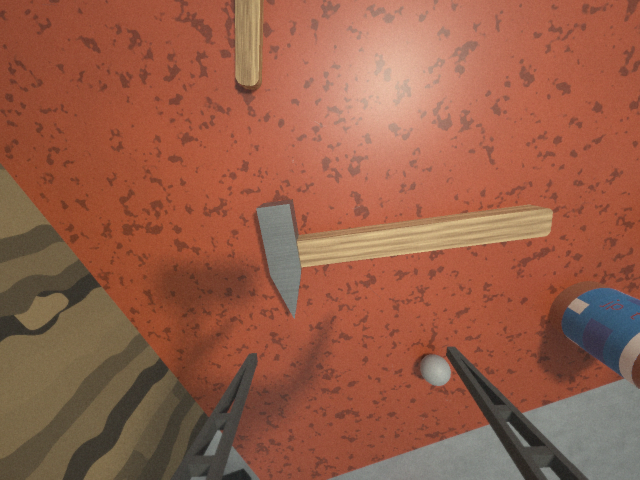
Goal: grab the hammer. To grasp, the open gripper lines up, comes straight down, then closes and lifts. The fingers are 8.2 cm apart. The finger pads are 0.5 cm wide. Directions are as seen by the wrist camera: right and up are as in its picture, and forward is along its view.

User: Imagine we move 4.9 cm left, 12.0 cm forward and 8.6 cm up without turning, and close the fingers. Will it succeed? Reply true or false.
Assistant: false
